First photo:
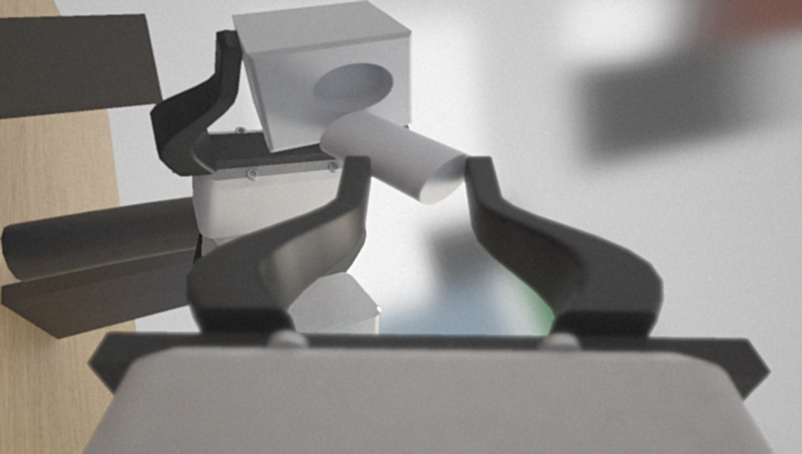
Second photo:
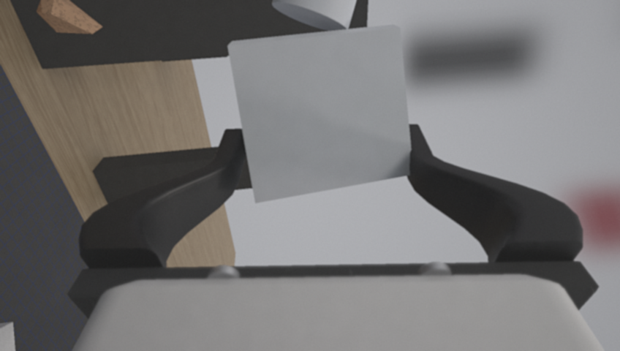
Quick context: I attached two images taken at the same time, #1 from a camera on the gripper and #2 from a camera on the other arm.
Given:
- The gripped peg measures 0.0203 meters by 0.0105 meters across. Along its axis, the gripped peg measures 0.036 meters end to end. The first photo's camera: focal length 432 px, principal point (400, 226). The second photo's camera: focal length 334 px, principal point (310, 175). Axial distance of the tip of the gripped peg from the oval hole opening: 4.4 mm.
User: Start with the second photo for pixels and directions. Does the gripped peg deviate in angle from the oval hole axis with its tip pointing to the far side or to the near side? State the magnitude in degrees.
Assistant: 6 degrees to the near side
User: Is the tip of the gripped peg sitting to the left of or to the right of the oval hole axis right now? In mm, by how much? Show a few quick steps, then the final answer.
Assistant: Tip at (310, 18), oval hole at (319, 43)
Gap along the axis ≈ 4.4 mm
Pushed straight in, it lands at (312, 36)
Its miss has a component of 5.8 px left
Scale that way ≈ 3.66 px/mm
Offset = 5.8 / 3.66 = 1.6 mm
Answer: 1.6 mm left
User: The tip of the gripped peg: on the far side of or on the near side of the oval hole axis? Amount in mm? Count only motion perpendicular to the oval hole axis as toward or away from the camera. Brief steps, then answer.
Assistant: The second photo: tip at (310, 18), oval hole at (319, 43)
The first photo: tip at (348, 131), oval hole at (354, 88)
Let g be the gap along the axis, d the offset away from the second photo's camera, and s the offset to the right in the second photo
s ≈ -1.6 mm
In the second photo it looks 6.4 mm out along the axis: 0.98 g - 0.19 d = 6.4
In the first photo it looks -9.1 mm across the axis (right is positive): 0.73 d + 0.68 s = -9.1
Solving: g = 4.4 mm, d = -11.0 mm
Answer: 11.0 mm to the near side
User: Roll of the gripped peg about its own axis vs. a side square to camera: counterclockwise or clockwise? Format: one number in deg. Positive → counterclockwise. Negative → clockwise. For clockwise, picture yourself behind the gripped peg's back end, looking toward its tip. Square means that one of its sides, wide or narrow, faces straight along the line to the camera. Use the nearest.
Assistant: 5
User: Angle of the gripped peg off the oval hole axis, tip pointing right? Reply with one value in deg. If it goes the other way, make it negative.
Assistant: -24
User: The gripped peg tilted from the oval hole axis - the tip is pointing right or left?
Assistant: Left
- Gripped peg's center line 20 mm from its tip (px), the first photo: (399, 156)
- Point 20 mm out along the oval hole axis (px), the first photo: (378, 117)
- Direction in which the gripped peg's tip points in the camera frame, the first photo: [-0.73, -0.43, 0.54]
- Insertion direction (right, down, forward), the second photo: [0.14, 0.98, 0.17]
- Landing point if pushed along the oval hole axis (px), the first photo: (343, 125)
